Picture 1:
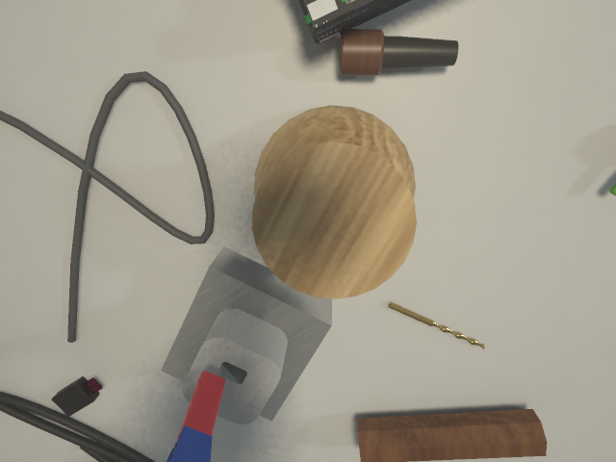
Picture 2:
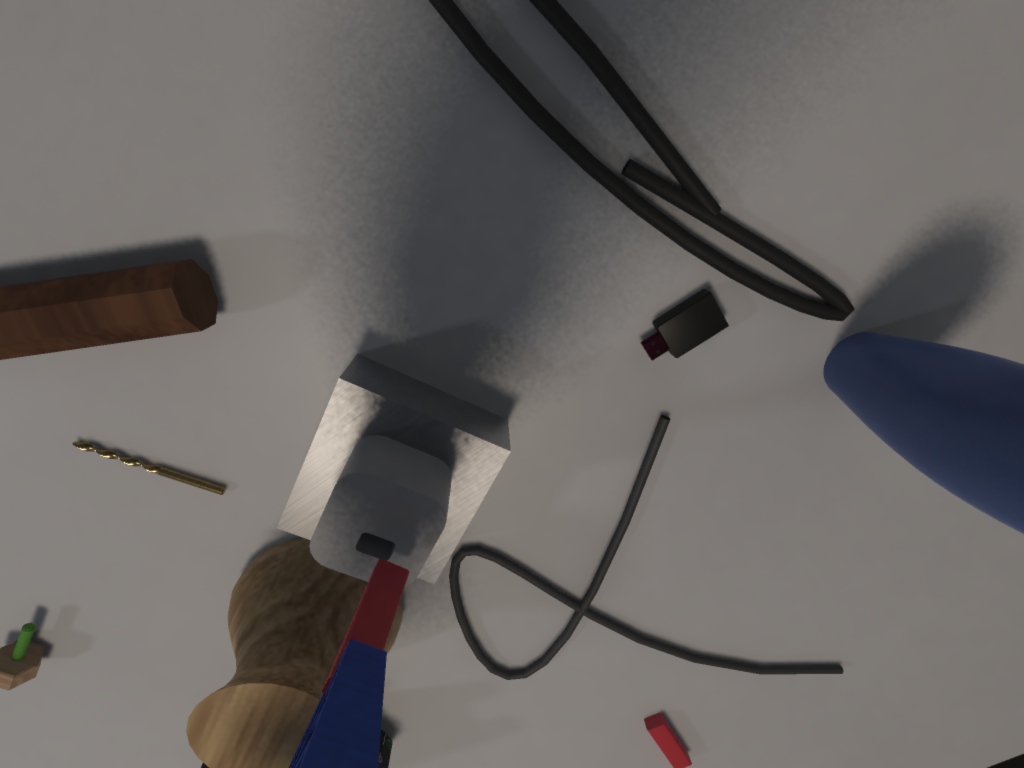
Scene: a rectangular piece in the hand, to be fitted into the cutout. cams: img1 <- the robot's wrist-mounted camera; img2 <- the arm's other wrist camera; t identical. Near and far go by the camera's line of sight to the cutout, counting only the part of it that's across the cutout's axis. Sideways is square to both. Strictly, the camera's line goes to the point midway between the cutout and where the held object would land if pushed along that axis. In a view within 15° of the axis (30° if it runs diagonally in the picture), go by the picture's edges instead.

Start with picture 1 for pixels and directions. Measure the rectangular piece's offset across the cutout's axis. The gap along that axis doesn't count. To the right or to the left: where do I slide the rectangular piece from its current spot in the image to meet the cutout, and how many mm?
To the right, 6.3 mm

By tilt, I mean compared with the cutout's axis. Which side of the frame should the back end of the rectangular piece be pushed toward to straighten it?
Left

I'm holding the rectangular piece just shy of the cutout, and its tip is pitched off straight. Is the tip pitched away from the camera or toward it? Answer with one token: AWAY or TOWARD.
AWAY

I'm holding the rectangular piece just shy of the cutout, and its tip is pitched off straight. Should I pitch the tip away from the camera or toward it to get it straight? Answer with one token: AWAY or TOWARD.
TOWARD

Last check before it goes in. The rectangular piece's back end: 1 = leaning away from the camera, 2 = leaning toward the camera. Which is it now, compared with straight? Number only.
2
